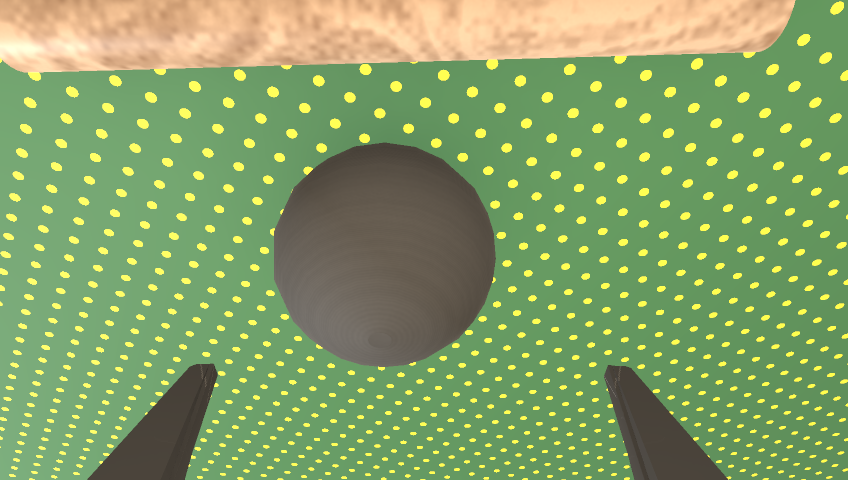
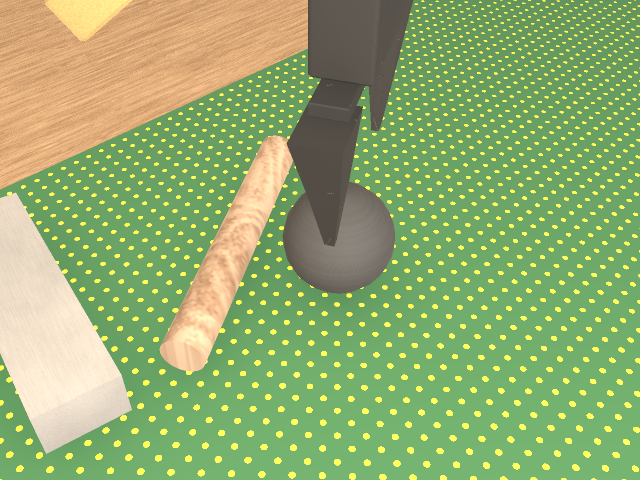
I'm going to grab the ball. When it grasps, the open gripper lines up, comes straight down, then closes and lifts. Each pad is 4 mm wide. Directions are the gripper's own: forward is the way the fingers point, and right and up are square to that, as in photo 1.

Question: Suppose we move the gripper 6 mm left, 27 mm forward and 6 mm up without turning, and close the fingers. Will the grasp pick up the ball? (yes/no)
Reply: yes

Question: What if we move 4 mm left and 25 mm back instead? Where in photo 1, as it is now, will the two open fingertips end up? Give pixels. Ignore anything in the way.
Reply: [160, 476] and [619, 476]

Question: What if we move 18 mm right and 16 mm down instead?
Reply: [305, 408] and [663, 409]

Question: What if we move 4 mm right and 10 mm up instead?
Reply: [225, 339] and [635, 341]

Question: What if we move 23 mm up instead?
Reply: [189, 296] and [632, 299]

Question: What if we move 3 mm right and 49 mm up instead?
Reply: [169, 191] and [689, 196]
